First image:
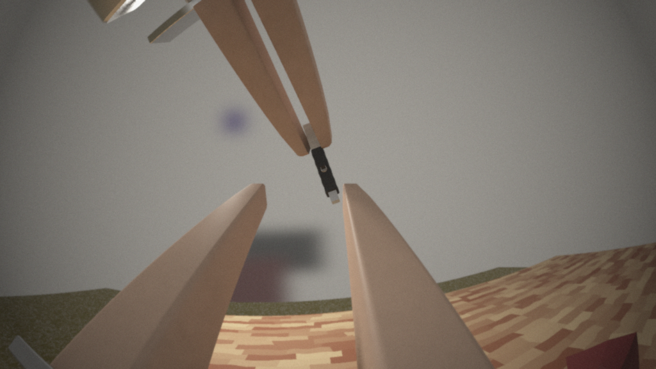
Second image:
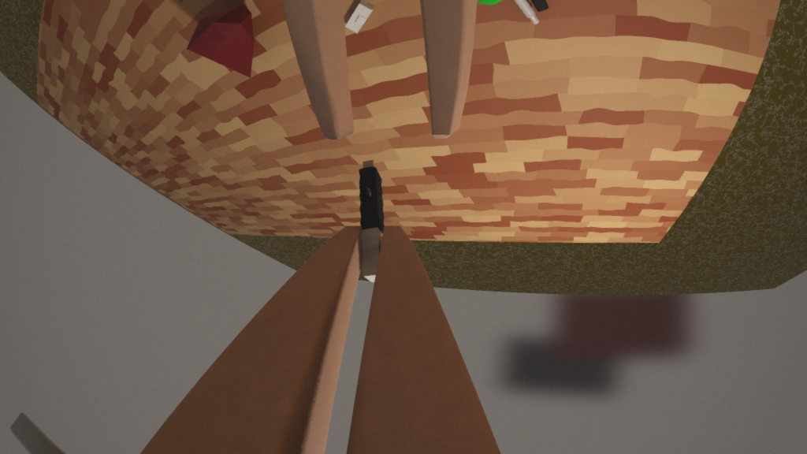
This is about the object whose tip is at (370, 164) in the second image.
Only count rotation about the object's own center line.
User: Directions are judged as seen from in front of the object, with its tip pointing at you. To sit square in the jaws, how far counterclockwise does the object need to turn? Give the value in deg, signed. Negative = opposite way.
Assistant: 10.9
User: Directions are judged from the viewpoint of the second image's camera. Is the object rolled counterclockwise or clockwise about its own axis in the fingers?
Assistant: counterclockwise
